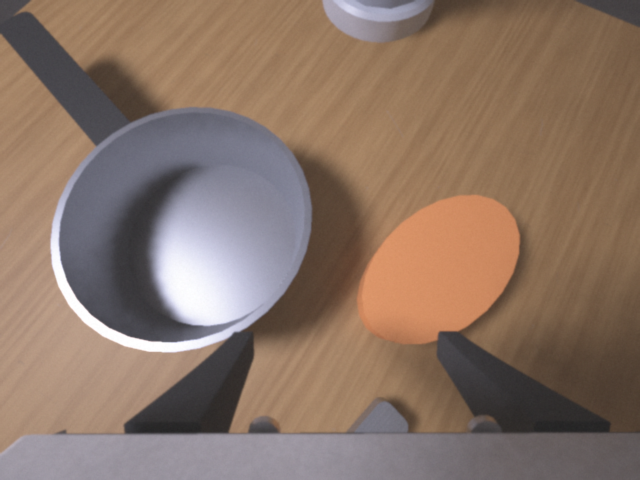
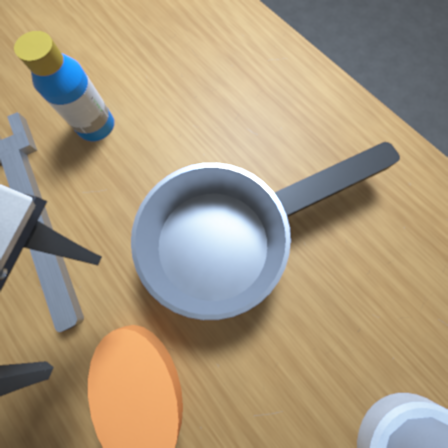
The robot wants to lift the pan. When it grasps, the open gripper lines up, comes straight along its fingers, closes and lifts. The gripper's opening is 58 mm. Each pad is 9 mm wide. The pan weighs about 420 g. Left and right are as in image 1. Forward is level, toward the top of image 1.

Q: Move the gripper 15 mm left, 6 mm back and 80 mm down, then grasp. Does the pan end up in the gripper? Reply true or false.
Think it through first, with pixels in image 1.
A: Open fingertips: (255, 347) and (358, 347)
Their height above the table: 6 mm
Way in: clear.
Between the pads: nothing. They close 13 mm to the side of it.
Answer: false
